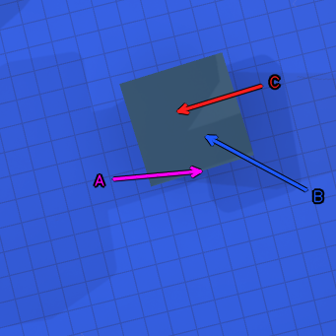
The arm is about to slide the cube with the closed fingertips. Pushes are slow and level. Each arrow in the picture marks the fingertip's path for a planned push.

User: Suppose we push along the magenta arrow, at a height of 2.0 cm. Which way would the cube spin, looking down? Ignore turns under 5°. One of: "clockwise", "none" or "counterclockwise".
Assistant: counterclockwise
